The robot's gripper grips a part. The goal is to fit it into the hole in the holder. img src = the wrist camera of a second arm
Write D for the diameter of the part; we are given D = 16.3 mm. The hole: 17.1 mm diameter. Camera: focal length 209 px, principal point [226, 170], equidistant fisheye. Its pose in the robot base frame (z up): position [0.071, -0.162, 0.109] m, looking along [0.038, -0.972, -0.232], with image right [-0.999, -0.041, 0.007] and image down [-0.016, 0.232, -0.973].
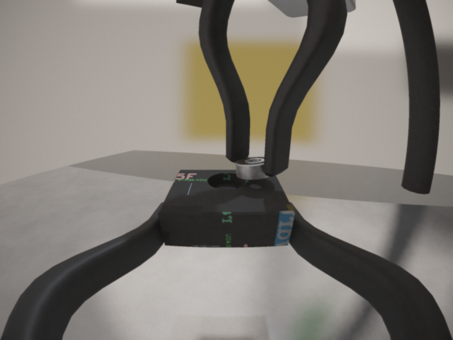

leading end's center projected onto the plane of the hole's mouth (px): [255, 182]
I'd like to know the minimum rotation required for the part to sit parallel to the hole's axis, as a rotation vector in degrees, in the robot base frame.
[-8, -7, 1]
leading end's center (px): [255, 173]
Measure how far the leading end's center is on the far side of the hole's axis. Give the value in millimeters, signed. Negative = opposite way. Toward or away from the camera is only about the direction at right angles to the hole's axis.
-1.2
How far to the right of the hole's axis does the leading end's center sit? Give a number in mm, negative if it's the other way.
+12.4
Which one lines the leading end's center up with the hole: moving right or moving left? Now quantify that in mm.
left, 12.4 mm
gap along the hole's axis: 4.3 mm
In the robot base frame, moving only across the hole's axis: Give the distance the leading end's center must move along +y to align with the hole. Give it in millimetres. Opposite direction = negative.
-1.6
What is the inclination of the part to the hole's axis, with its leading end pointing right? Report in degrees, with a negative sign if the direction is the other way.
+7
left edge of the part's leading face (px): [236, 175]
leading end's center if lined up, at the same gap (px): [226, 171]
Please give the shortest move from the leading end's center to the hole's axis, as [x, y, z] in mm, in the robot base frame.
[12.4, -1.6, 0.3]
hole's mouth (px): [226, 180]
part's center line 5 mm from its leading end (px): [254, 162]
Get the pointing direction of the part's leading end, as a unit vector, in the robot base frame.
[-0.13, -0.03, -0.99]
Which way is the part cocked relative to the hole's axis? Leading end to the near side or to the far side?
near side
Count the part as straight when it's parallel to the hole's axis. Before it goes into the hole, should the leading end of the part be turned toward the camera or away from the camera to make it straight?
away
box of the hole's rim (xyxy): [207, 172, 246, 189]
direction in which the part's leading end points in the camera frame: [0.12, 0.96, 0.25]
